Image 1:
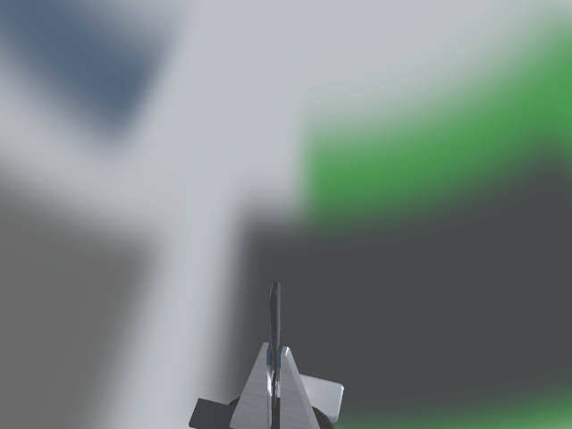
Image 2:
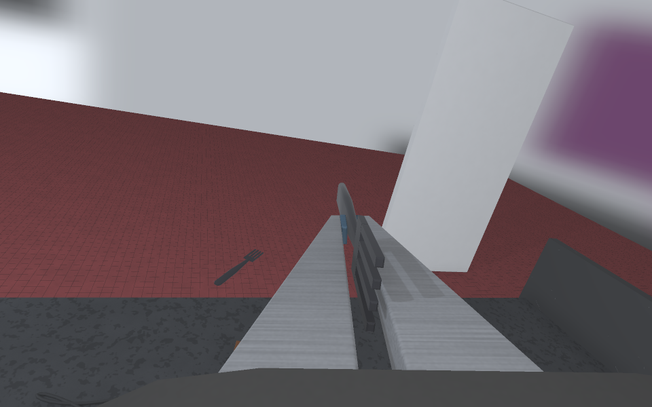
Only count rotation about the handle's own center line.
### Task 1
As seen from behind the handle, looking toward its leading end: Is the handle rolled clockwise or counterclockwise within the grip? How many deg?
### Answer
Clockwise, 5°

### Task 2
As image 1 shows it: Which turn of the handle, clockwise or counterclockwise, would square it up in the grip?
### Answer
Clockwise
